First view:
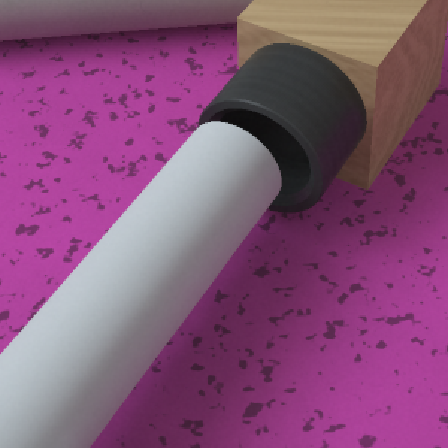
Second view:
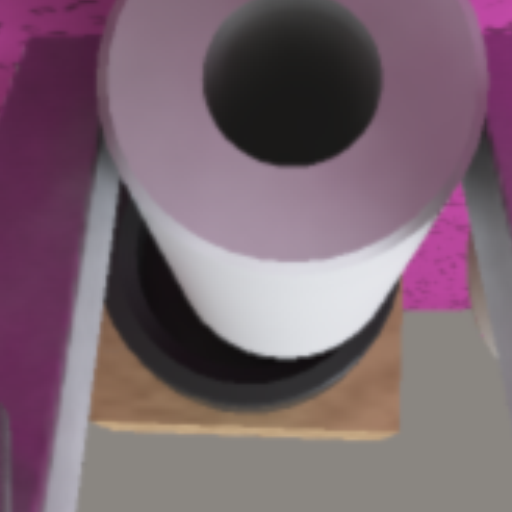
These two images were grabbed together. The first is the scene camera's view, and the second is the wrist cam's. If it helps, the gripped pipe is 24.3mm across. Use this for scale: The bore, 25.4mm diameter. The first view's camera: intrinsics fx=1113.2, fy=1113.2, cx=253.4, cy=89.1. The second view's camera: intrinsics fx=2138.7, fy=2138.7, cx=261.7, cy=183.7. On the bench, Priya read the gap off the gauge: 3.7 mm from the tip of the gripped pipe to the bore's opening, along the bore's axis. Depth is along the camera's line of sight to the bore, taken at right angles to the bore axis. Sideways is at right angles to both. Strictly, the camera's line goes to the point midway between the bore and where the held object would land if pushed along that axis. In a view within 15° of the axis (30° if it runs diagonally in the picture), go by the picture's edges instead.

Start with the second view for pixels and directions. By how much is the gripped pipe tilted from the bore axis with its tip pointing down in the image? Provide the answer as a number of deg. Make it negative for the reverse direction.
-1

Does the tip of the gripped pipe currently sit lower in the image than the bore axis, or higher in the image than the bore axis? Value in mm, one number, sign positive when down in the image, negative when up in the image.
0

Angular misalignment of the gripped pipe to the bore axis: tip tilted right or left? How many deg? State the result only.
0 degrees
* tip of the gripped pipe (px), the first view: [235, 163]
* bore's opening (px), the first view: [258, 158]
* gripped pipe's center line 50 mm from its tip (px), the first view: [112, 316]
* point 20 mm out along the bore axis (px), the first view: [213, 214]
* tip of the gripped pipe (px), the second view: [285, 246]
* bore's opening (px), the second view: [249, 252]
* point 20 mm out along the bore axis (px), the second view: [248, 231]
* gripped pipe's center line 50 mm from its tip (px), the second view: [288, 188]
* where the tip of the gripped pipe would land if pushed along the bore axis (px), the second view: [285, 250]
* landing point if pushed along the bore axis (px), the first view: [243, 153]
